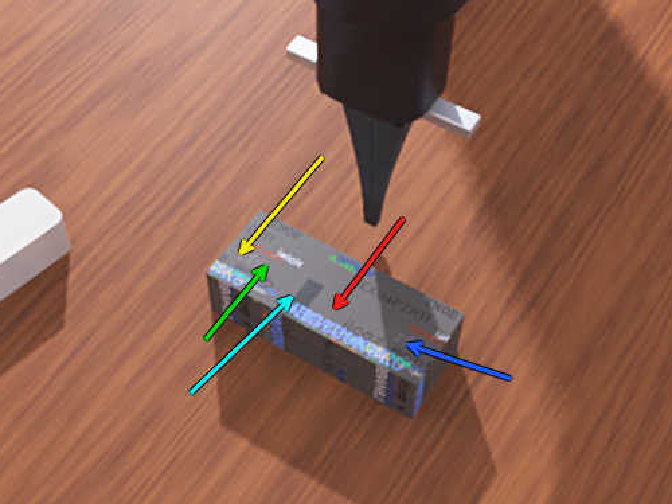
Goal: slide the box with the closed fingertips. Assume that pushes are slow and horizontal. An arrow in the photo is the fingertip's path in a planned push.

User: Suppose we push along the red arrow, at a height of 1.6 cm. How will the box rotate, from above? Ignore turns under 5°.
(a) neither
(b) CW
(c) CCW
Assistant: a
